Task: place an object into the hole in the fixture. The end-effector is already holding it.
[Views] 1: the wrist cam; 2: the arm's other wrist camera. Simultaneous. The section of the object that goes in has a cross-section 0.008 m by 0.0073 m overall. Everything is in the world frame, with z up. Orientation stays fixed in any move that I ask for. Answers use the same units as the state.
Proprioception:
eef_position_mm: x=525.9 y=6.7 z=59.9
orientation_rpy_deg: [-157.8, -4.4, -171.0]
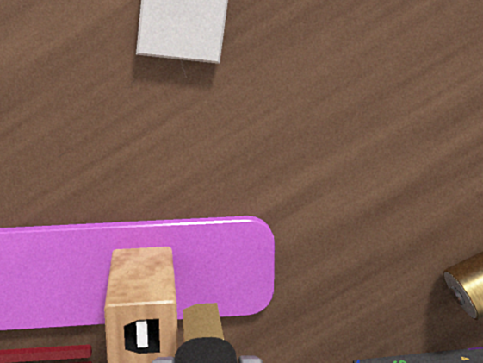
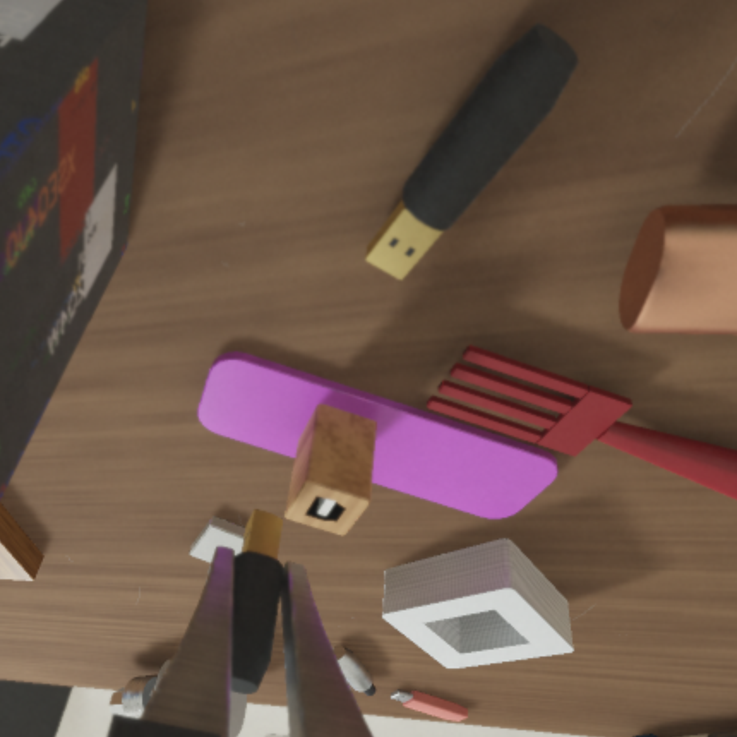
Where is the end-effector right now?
x=525.9 y=6.7 z=59.9
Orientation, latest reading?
[-157.8, -4.4, -171.0]
